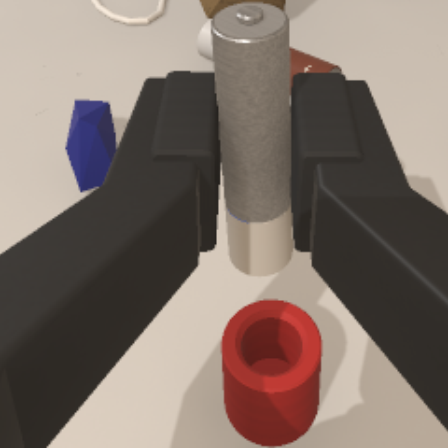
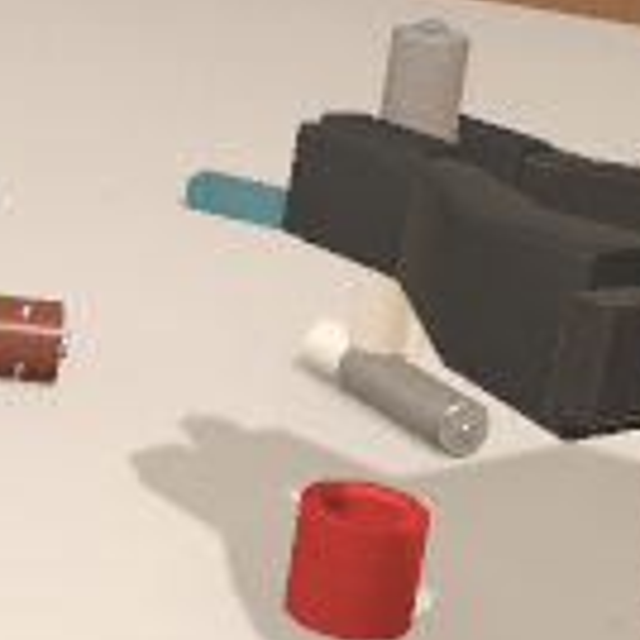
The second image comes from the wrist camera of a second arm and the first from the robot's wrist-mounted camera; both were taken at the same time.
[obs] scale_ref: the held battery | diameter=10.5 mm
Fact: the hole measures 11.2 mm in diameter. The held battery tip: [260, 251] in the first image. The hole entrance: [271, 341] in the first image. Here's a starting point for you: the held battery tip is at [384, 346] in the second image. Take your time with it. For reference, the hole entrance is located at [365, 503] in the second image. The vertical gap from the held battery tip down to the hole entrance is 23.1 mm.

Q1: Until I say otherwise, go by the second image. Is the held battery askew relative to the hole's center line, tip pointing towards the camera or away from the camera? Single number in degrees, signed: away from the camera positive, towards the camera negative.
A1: 1
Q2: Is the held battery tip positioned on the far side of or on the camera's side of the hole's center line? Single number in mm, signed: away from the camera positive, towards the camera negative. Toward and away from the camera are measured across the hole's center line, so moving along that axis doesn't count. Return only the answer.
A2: -2
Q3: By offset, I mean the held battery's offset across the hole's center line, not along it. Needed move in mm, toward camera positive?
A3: -2 mm
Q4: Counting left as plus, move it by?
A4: -1 mm
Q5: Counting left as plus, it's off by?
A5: 1 mm
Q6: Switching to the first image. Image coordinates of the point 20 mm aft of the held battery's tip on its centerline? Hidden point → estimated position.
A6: [256, 157]
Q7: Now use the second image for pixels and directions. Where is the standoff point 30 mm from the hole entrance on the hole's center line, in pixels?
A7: [400, 296]
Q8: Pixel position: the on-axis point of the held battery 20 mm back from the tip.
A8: [405, 205]
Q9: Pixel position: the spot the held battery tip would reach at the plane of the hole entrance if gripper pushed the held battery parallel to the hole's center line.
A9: [357, 505]
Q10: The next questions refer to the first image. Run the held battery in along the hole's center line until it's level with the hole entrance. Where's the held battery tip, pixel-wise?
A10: [261, 342]
